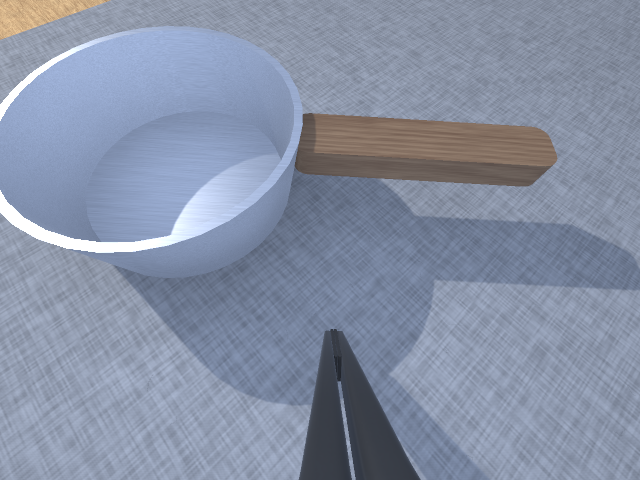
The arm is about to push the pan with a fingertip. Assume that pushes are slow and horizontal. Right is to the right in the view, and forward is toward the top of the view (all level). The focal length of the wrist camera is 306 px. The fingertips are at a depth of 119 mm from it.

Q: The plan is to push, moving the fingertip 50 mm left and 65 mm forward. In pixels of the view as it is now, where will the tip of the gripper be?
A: (225, 198)

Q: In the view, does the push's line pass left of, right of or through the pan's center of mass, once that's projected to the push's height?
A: Through it

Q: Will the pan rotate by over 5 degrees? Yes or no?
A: No
